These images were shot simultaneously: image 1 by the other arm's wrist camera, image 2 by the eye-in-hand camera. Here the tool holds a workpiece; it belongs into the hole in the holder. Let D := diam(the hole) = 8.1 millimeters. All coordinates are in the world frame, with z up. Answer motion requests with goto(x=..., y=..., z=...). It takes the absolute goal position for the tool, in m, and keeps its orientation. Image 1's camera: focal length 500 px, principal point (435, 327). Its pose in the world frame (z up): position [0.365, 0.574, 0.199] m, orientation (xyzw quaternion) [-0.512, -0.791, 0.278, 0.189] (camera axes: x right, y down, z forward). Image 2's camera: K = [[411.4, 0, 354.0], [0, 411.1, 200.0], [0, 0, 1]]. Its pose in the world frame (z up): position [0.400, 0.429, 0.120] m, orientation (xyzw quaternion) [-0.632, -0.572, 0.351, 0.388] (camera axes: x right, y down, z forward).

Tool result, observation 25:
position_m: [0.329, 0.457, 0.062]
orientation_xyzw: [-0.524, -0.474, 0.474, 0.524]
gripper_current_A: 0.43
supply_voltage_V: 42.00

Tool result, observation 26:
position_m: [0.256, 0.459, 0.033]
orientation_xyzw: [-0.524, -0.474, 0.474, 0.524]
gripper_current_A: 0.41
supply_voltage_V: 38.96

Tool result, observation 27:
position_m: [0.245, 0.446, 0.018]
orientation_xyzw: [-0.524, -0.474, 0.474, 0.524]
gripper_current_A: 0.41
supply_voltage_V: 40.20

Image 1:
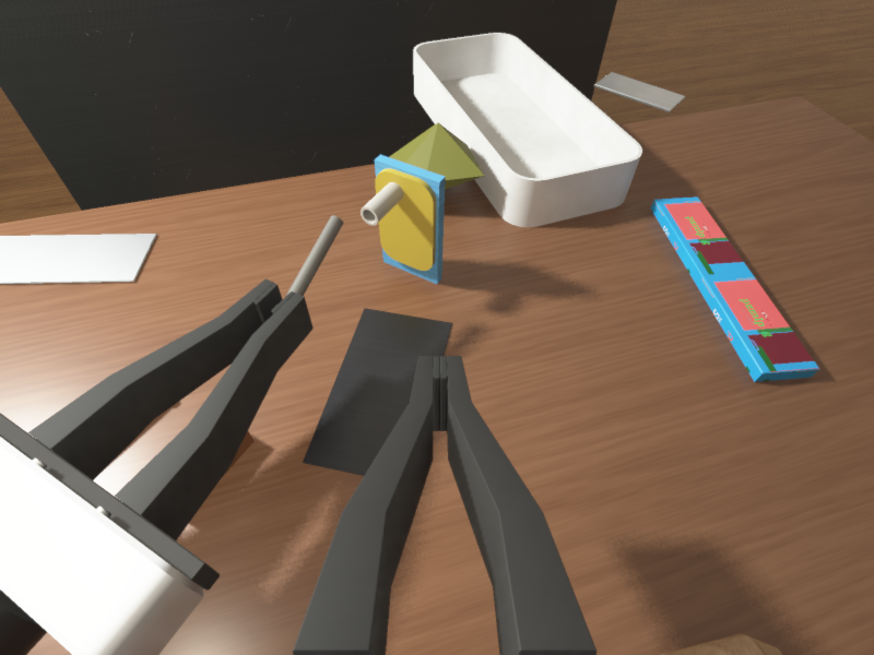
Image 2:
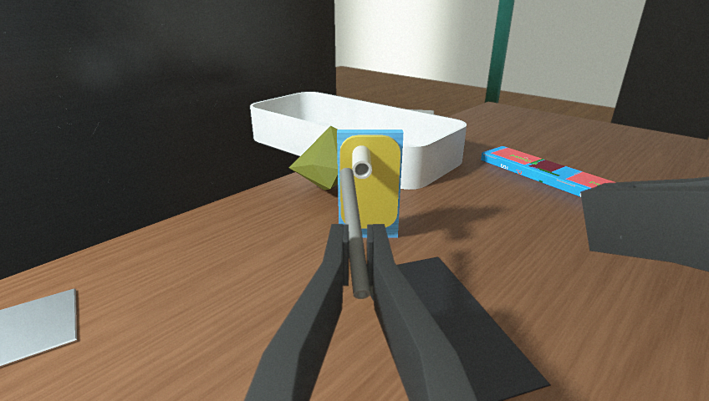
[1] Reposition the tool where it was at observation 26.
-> goto(x=0.256, y=0.459, z=0.033)

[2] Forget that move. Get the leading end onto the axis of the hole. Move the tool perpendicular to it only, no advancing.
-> goto(x=0.246, y=0.455, z=0.013)
